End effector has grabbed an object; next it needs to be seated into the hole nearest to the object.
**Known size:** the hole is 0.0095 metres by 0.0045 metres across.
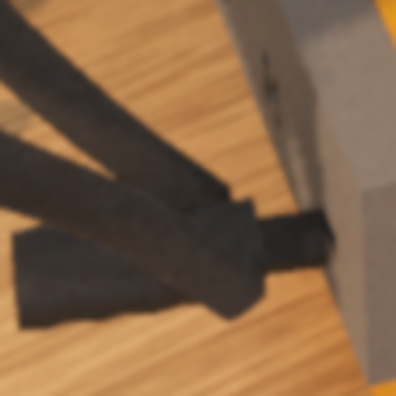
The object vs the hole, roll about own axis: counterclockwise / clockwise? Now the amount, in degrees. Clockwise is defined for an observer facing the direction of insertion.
Hard to tell from this view: probably between 25 degrees clockwise and 4 degrees counterclockwise. A closer look or another angle would help.
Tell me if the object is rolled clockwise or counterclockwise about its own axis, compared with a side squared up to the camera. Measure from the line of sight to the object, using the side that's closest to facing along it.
Counterclockwise
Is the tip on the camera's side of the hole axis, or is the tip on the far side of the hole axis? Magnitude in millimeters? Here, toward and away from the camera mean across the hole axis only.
Can't tell exactly from this view: somewhere between 2.0 mm to the camera's side and 11.0 mm to the far side. A closer look or another angle would help.
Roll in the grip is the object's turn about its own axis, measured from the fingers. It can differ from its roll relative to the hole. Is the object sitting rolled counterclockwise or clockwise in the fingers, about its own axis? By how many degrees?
Can't tell exactly from this view: somewhere between 31 degrees clockwise and 1 degree clockwise. I'd look again from closer, or from another side.
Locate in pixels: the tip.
(323, 237)
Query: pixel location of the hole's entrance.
(328, 229)
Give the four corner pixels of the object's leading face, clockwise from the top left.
(320, 209), (329, 255), (327, 266), (319, 220)
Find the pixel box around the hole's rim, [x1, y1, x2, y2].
[320, 197, 337, 260]
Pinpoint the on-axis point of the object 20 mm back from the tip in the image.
(192, 256)
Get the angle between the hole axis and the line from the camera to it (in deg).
80
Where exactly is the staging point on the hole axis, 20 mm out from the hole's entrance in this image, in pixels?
(198, 260)
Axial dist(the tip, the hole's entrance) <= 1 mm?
Yes
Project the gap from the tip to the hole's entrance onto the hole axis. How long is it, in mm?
0.6 mm
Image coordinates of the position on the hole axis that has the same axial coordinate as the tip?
(324, 230)
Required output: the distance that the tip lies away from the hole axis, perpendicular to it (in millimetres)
2.5
